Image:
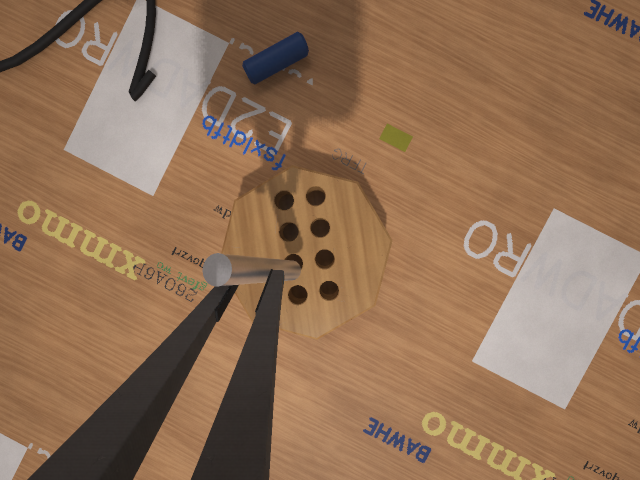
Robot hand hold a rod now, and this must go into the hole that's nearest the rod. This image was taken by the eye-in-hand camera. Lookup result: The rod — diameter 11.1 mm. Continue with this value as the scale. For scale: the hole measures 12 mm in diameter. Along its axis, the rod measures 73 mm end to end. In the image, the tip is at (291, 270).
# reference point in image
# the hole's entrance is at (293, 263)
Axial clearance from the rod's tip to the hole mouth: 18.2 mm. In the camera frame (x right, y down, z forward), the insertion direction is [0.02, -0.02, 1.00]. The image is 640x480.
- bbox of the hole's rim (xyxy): [283, 253, 302, 273]
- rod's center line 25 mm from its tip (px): (273, 270)
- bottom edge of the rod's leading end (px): (291, 280)
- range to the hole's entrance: 19.2 cm
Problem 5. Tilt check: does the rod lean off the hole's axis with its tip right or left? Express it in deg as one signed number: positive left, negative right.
-13.5
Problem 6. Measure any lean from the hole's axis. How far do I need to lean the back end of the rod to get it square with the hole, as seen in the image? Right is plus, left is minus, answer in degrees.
13.5°
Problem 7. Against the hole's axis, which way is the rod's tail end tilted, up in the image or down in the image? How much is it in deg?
6.6° up
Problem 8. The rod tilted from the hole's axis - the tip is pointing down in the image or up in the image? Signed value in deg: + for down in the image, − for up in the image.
6.6
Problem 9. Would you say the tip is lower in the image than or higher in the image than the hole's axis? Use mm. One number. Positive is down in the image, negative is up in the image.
2
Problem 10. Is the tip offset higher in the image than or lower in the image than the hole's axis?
lower
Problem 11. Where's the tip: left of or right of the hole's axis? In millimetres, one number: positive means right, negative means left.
1
